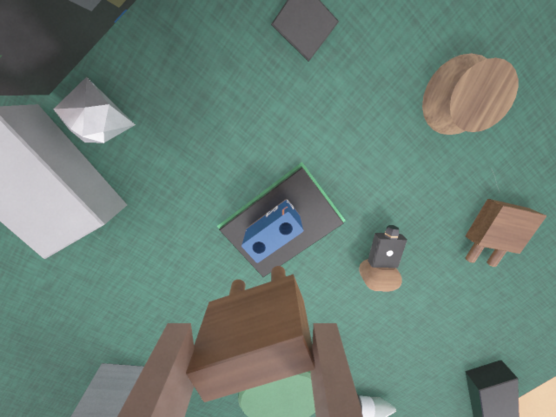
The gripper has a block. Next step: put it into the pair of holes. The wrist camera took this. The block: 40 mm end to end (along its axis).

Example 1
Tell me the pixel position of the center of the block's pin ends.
(258, 277)
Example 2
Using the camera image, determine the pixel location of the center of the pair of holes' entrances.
(272, 238)
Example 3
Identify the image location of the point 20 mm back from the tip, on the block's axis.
(255, 314)
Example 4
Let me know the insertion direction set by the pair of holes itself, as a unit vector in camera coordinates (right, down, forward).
[0.00, -0.33, 0.94]
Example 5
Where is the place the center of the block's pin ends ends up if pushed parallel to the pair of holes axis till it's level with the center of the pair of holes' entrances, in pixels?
(262, 245)
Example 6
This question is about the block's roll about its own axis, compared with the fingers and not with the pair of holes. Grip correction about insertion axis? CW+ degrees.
+20°
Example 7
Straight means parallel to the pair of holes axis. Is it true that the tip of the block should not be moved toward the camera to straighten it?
No
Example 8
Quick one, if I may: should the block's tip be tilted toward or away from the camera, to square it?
Toward
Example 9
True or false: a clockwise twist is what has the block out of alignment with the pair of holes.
True
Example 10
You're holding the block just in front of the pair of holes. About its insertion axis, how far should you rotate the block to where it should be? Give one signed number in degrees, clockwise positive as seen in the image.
-18°
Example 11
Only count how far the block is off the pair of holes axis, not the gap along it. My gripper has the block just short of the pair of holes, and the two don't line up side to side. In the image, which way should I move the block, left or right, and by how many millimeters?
Right, 4.5 mm
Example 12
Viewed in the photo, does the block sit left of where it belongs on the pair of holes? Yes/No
Yes
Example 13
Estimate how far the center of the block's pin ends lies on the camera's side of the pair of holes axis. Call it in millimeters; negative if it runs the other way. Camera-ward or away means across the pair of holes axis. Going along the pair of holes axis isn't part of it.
-4.2
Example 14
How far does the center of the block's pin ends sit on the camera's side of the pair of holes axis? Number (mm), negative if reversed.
-4.2
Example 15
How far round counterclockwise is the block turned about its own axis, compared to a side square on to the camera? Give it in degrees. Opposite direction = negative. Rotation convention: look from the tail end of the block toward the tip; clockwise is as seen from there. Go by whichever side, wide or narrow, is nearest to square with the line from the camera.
25
